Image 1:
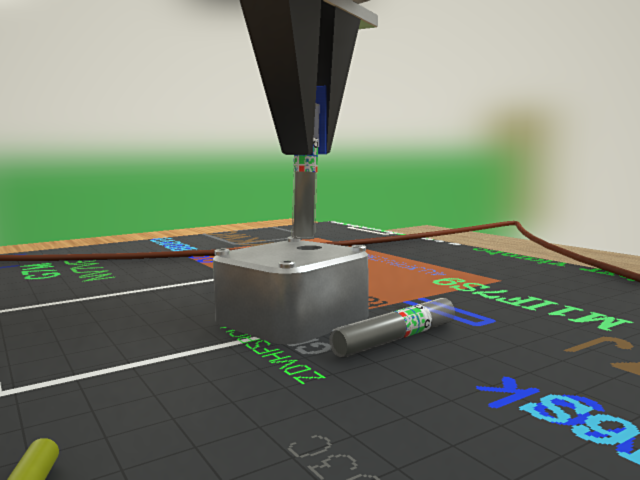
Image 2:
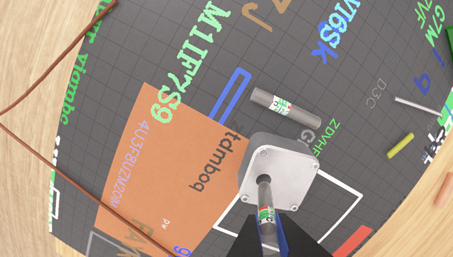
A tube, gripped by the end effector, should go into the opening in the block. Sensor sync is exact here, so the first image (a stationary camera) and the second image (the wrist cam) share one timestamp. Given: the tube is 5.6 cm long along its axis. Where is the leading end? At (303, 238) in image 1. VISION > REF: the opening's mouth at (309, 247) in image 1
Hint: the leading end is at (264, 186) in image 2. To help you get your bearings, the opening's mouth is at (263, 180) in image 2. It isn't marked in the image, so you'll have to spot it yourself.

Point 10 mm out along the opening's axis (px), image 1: (308, 224)
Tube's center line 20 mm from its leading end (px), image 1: (304, 190)
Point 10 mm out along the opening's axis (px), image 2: (265, 188)
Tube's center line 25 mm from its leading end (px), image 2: (266, 209)
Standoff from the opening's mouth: 3.8 mm
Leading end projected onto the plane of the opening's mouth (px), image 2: (263, 183)
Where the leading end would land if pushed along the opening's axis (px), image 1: (303, 247)

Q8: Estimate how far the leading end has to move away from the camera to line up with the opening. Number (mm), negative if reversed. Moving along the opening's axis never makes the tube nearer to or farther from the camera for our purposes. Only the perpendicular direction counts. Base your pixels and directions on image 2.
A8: -2.7

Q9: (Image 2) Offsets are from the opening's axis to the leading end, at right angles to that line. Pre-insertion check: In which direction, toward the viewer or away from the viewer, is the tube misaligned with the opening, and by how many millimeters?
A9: Away from the viewer, 2.7 mm

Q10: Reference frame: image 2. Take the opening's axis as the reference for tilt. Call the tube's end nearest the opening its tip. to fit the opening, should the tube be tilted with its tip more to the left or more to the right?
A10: left

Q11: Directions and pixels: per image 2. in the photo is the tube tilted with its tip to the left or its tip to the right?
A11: right

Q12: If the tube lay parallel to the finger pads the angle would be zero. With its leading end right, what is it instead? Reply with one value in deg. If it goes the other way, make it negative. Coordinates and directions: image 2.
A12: 6

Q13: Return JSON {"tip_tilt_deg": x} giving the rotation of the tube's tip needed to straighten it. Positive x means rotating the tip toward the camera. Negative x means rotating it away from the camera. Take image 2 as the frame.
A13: {"tip_tilt_deg": 2}

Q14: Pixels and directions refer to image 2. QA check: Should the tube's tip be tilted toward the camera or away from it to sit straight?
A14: The tip should be tilted 2° toward the camera.
